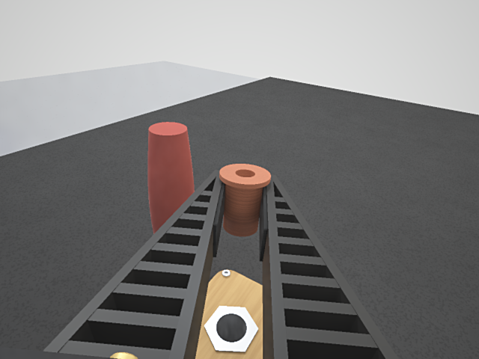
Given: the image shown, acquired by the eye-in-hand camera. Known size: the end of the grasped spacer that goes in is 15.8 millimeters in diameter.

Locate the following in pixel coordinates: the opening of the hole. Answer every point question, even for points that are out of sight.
(231, 327)

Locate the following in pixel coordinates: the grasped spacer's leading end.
(240, 226)

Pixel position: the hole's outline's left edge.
(215, 325)

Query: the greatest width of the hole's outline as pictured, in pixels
31 px

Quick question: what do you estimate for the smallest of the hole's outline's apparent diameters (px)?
29 px

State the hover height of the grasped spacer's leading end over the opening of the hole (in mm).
65.3 mm

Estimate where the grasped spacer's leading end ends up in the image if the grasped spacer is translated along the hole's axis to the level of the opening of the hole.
(232, 317)

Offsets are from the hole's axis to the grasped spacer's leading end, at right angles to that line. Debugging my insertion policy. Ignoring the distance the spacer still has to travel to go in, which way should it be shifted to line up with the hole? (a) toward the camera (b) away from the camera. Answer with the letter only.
a

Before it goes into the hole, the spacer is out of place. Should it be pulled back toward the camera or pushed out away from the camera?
Pulled back

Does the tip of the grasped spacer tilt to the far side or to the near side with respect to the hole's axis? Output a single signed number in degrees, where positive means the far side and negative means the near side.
-6

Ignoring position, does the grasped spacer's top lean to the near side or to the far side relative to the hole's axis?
far side
